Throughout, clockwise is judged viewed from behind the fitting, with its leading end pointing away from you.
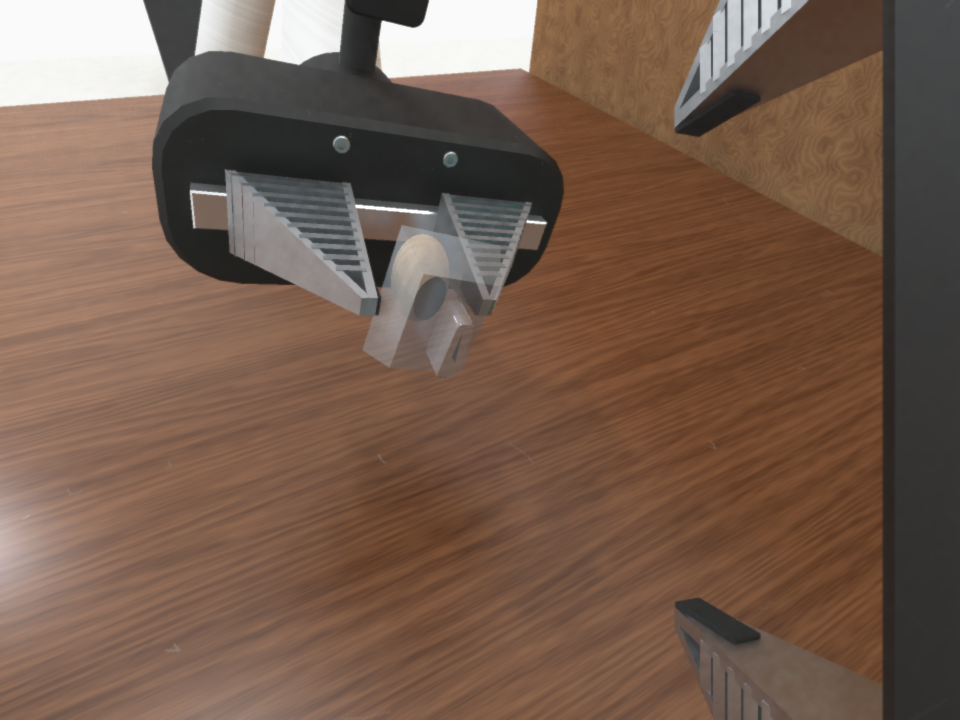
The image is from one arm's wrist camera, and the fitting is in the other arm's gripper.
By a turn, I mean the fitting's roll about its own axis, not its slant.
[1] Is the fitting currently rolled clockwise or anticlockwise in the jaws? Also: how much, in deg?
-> Anticlockwise, 8 degrees
